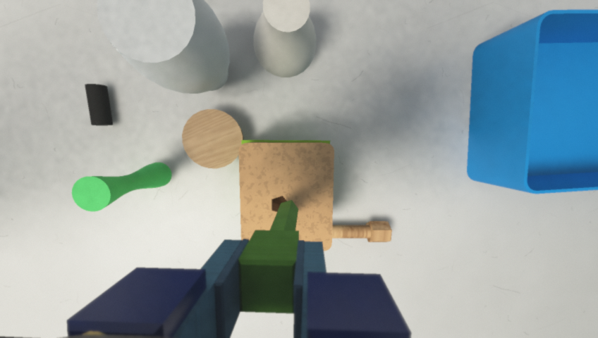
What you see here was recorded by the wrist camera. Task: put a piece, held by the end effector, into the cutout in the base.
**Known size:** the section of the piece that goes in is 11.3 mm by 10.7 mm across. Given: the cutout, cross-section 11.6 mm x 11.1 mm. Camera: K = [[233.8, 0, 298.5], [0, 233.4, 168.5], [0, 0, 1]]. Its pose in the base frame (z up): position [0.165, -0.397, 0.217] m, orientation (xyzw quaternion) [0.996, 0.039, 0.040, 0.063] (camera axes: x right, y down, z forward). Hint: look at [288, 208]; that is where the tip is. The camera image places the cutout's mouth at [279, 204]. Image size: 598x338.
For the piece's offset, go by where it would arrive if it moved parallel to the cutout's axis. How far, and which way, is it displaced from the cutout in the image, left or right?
5 mm right
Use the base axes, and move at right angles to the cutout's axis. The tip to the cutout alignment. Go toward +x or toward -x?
-x
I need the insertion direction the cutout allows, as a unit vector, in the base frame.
[0.00, 0.00, -1.00]
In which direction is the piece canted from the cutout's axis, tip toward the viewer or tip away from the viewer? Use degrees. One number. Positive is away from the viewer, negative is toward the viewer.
0
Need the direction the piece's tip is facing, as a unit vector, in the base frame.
[0.11, 0.01, -0.99]
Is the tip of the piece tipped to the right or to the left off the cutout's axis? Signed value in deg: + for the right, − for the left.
7
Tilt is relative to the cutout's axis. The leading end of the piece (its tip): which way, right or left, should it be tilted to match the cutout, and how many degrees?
Left, 7°
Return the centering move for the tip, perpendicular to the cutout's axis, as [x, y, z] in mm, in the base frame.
[-5.5, 0.2, 0.0]
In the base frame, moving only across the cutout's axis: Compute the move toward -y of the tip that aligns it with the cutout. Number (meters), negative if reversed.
0.000
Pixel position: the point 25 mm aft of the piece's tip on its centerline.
[284, 223]
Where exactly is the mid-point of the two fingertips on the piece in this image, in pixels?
[273, 263]
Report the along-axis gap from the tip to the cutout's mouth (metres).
0.007 m
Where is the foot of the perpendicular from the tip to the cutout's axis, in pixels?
[279, 207]
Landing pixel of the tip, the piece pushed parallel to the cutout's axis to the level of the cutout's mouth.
[288, 205]
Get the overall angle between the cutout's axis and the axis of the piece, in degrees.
7°
